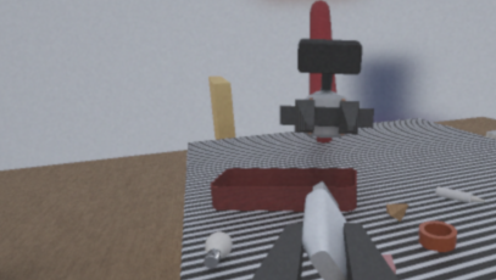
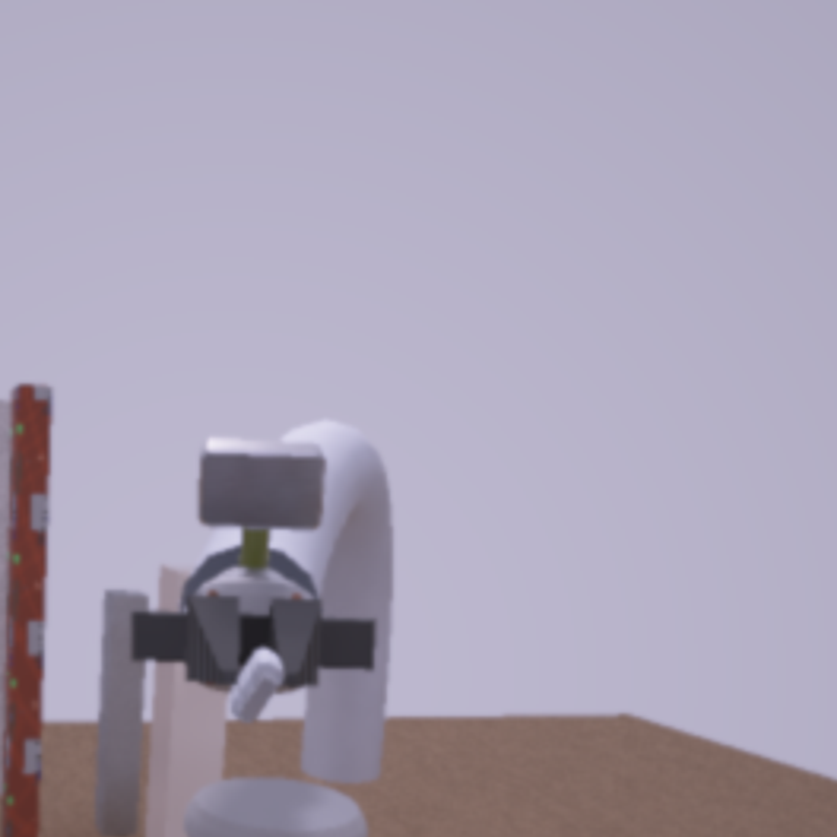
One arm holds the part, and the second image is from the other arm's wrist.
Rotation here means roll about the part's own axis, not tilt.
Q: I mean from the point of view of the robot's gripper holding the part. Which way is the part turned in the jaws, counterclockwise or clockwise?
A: counterclockwise

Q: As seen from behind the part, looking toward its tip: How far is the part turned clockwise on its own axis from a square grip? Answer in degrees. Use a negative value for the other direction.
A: -31.7

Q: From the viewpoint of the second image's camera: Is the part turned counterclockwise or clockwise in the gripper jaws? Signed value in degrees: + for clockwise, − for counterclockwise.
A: 31.7

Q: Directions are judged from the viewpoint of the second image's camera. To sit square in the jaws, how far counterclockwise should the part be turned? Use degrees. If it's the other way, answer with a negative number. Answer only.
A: 31.7
